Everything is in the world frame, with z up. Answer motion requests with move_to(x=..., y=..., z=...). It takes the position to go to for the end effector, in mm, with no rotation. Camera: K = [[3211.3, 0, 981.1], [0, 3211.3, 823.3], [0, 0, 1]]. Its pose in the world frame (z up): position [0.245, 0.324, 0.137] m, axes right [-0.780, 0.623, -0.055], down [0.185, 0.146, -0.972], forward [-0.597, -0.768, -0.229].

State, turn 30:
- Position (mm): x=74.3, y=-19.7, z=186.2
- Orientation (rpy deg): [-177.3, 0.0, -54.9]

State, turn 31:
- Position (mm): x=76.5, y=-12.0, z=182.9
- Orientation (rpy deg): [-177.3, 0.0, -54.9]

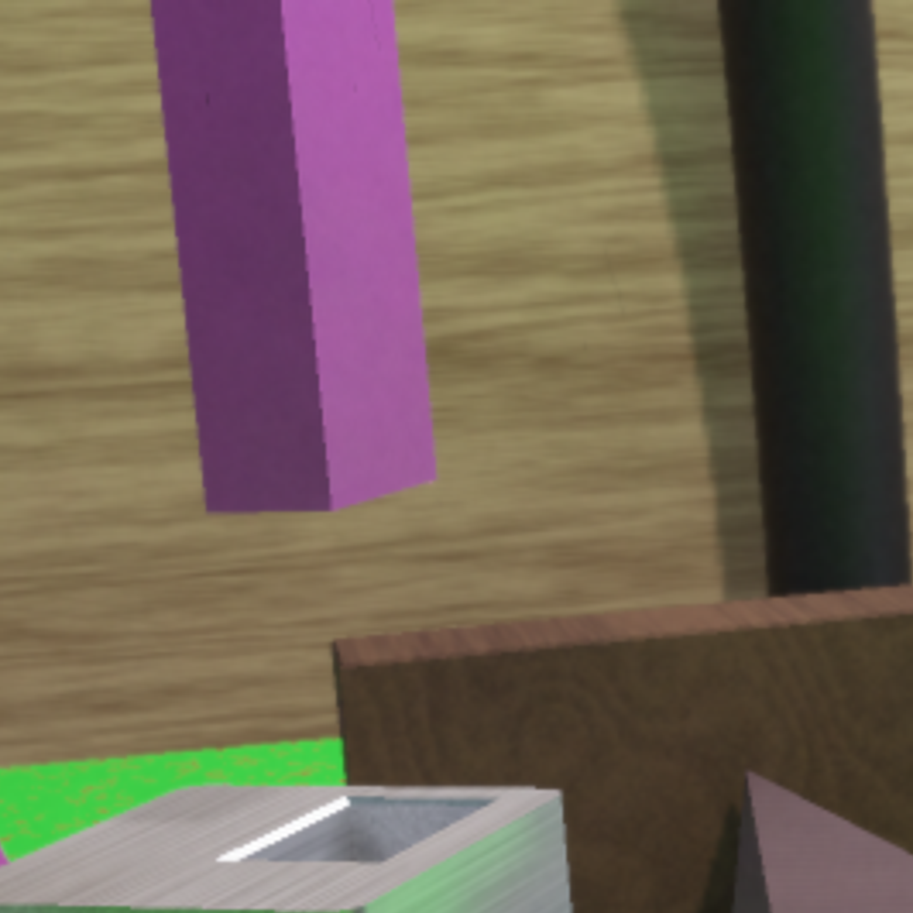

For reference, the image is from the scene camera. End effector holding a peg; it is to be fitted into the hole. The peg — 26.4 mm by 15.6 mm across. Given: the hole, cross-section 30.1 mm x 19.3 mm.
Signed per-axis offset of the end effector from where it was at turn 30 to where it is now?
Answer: x=2.2, y=7.7, z=-3.3
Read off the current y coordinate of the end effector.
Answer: -12.0 mm
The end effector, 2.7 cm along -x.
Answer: move_to(x=49.5, y=-12.0, z=182.9)
